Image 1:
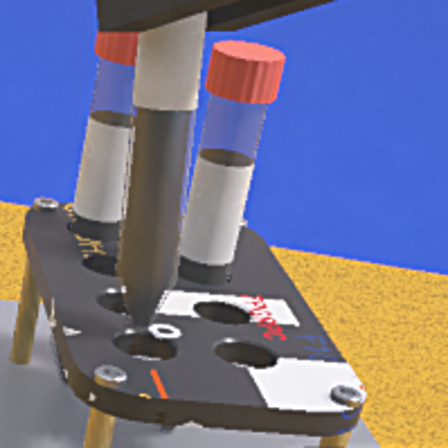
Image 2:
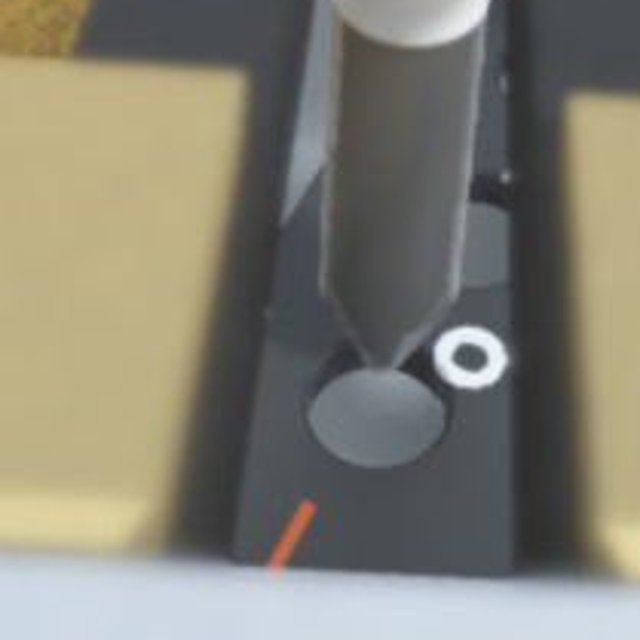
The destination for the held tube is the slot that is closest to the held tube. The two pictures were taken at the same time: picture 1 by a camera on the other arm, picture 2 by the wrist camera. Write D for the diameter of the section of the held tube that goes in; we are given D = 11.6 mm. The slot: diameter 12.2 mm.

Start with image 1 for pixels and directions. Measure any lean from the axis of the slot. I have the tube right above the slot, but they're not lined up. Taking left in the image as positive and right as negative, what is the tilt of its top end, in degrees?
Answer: 5°
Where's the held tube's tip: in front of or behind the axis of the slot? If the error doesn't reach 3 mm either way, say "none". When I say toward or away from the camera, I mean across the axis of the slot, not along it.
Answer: none
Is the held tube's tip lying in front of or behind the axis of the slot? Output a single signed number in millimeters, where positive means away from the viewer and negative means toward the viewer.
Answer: +2
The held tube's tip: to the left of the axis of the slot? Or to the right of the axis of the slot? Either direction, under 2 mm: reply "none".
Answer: none
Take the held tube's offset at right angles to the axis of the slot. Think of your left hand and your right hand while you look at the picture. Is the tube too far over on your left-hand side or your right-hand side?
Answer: It's too far over on the left-hand side.
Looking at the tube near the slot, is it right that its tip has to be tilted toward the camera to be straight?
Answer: No
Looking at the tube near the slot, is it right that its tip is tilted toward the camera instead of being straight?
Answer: Yes
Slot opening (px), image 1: (145, 344)
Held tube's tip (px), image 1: (140, 329)
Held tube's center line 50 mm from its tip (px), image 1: (168, 67)
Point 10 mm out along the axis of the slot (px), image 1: (155, 297)
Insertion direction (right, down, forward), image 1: [-0.11, 0.89, 0.44]
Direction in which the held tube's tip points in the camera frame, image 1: [-0.05, 0.95, 0.32]
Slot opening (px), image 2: (378, 400)
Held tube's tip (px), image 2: (382, 360)
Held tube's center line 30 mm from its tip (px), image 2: (401, 114)
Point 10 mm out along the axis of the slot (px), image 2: (383, 338)
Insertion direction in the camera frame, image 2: [-0.10, 0.67, 0.74]
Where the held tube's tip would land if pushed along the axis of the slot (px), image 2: (381, 372)
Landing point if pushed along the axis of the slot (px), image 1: (138, 338)
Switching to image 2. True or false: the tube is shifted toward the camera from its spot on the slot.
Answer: False
